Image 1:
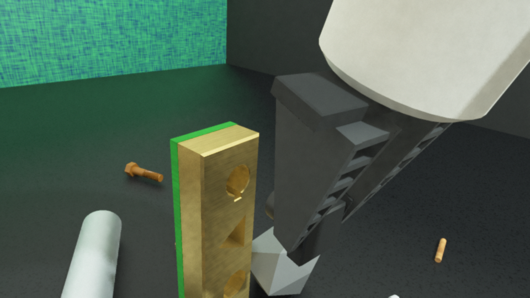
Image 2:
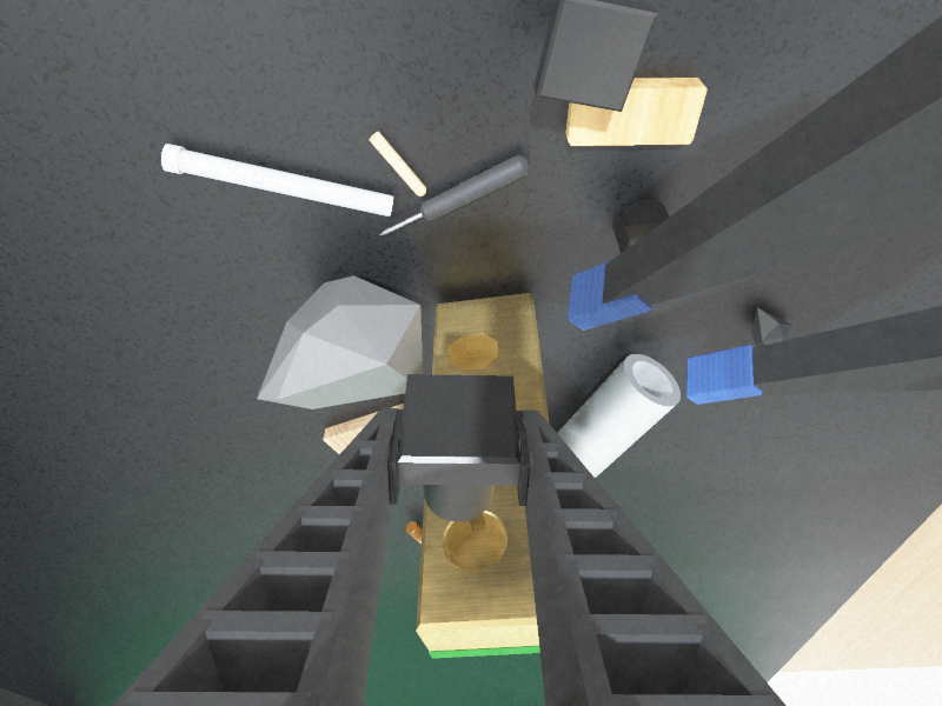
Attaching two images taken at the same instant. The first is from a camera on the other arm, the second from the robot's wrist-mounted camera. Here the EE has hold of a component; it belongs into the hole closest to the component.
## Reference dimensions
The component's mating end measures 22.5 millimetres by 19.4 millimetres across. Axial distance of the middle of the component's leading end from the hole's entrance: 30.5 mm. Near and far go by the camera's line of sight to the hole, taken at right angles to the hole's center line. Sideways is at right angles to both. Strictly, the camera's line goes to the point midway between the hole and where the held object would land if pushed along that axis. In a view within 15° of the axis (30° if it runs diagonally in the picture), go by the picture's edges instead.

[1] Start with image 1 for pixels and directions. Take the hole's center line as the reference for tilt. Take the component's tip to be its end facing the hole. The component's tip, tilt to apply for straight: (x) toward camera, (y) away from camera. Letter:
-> x
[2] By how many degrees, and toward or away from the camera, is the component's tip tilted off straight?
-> 7 degrees, away from the camera.
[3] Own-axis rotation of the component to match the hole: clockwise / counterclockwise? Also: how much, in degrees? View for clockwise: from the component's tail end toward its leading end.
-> 0°
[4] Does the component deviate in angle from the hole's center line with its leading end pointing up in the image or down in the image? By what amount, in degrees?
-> 8° up
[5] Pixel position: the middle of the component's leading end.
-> (278, 201)
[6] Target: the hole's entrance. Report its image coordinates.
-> (238, 180)
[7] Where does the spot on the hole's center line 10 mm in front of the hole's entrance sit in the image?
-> (251, 187)
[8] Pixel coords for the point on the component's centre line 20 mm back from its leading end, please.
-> (304, 220)
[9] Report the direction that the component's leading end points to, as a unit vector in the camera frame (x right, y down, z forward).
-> [-0.63, -0.39, 0.67]
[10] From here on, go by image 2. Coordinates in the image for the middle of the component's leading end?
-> (458, 490)
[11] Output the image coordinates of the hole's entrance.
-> (474, 539)
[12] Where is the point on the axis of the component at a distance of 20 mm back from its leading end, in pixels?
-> (459, 446)
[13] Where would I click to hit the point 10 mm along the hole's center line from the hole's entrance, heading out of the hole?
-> (469, 524)
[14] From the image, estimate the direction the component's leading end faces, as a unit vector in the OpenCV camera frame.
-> [-0.02, 0.72, 0.69]
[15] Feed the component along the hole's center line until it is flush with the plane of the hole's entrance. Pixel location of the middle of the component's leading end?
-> (474, 539)
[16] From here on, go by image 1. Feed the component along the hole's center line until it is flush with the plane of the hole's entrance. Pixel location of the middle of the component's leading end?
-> (238, 180)
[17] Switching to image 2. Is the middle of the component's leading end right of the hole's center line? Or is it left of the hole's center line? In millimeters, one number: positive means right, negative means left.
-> 0.0
